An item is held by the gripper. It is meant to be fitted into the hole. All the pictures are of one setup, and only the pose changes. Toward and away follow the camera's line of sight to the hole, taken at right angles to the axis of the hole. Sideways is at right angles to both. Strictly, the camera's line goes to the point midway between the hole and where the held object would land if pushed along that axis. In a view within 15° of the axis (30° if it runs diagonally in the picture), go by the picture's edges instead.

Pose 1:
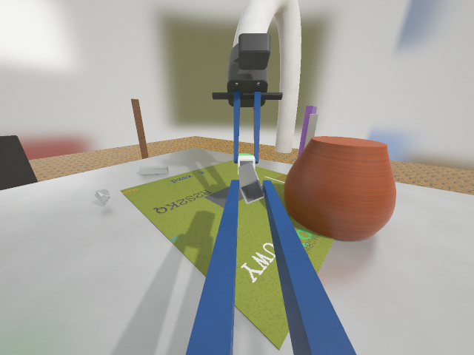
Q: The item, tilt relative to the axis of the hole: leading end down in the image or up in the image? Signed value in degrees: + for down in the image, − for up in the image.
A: 0
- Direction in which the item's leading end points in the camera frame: [0.00, -0.31, 0.95]

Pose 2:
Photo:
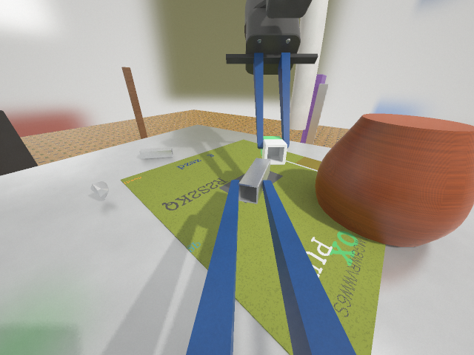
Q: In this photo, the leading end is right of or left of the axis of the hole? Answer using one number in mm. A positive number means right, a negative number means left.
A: -16.1
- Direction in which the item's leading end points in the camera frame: [0.33, -0.43, 0.84]
